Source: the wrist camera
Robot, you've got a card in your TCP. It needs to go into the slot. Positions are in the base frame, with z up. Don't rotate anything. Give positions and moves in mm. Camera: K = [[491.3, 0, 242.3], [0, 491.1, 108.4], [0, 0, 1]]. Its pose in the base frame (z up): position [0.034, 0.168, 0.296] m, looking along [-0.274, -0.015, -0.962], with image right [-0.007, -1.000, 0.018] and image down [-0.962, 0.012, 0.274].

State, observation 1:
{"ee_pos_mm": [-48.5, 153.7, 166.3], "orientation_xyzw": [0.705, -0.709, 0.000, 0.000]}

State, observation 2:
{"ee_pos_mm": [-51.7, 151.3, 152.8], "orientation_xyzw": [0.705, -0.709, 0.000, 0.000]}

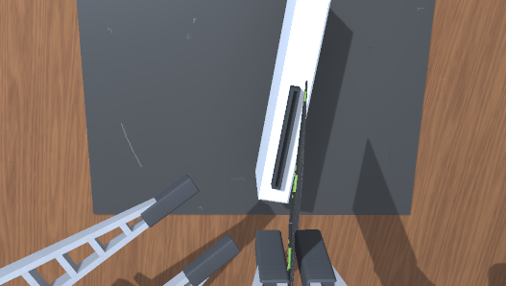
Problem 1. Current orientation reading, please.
[0.705, -0.709, 0.000, 0.000]
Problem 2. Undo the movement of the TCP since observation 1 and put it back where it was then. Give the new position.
[-48.5, 153.7, 166.3]
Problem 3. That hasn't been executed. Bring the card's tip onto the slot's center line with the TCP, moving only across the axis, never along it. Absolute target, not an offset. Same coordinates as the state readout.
[-69.5, 154.5, 152.8]
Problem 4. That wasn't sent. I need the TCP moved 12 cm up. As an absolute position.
[-51.7, 151.3, 272.8]
